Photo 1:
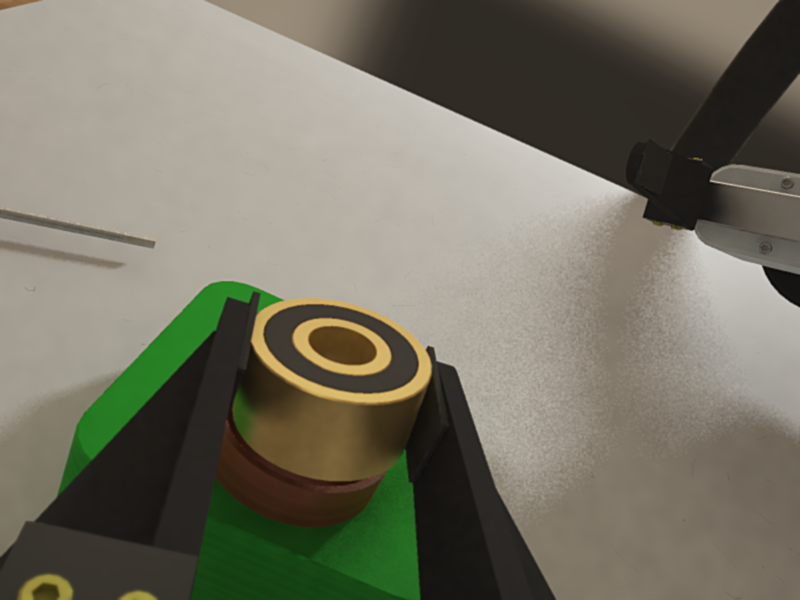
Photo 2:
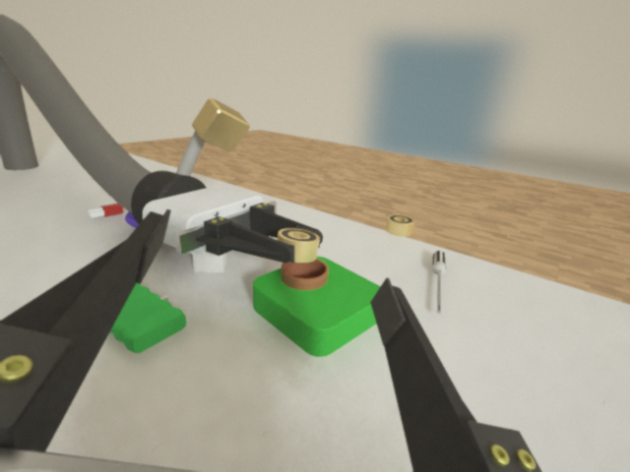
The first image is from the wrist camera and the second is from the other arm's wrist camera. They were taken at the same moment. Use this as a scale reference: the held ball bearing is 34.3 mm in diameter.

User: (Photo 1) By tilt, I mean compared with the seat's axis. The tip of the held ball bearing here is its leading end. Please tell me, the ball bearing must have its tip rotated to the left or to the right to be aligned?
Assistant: To the left.

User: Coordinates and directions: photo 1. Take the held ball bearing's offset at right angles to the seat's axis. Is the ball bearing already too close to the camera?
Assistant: Yes

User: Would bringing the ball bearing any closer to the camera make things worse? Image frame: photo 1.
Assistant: Yes
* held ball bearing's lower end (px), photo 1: (322, 417)
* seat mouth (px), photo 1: (308, 420)
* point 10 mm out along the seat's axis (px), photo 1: (324, 385)
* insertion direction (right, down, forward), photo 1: [-0.40, 0.81, 0.43]
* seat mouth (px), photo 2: (304, 267)
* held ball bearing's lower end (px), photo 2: (296, 254)
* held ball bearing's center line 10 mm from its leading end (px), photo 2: (297, 243)
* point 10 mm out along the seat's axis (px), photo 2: (305, 256)
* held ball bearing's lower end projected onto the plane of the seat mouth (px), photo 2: (295, 263)
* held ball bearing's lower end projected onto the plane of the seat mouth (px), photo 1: (306, 451)

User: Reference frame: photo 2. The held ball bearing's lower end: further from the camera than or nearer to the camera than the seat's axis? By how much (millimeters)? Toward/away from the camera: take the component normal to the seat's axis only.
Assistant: 5.4 mm further

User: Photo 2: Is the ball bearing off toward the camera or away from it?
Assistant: away
